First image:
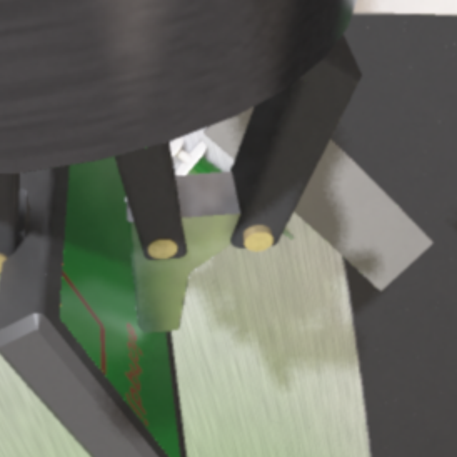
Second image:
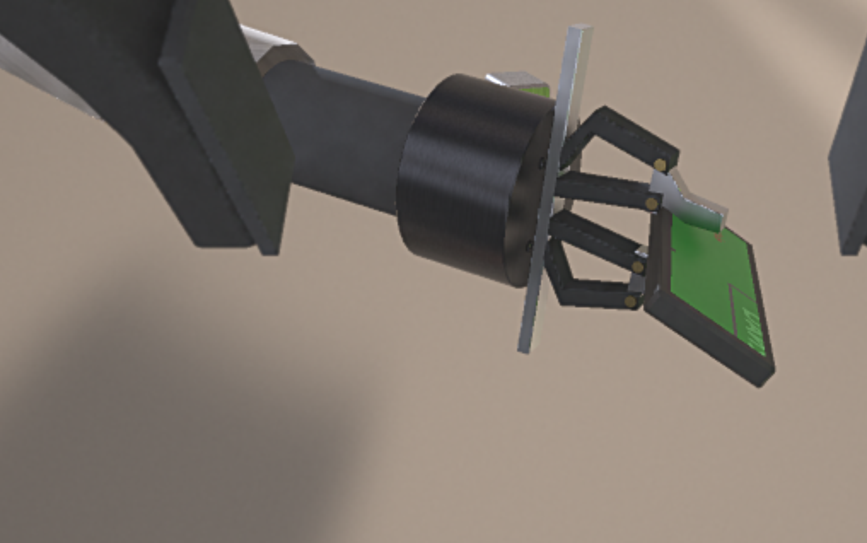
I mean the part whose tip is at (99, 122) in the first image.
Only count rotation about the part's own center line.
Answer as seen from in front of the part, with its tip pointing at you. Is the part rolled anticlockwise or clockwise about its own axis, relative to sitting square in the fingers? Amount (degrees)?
Clockwise, 24°
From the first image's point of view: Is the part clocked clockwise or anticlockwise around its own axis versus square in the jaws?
Anticlockwise
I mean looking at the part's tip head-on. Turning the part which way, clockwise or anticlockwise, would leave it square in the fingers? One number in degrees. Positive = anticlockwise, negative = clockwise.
24
